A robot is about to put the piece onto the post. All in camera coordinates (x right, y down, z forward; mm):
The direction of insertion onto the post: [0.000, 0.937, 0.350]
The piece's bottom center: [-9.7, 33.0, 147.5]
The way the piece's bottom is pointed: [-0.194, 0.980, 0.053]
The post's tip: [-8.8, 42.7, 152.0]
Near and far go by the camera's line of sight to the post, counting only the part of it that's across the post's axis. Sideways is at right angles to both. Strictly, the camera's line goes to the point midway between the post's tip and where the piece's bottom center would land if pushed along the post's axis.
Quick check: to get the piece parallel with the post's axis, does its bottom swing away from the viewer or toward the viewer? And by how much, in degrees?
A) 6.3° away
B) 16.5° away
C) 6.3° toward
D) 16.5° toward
B
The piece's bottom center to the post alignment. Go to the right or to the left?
Right
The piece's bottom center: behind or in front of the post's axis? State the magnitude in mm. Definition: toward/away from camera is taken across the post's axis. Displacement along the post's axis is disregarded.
In front, 0.8 mm
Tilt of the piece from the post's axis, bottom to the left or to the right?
Left
